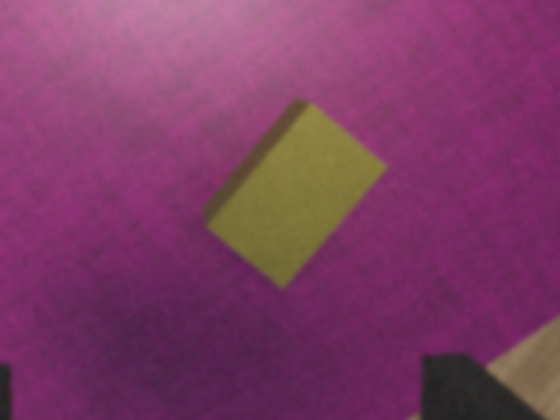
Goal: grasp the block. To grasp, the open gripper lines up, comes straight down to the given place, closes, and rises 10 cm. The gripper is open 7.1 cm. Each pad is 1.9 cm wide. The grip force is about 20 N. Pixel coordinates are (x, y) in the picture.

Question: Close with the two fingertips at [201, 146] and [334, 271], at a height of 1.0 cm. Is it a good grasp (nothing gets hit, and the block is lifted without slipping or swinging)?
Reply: Yes.
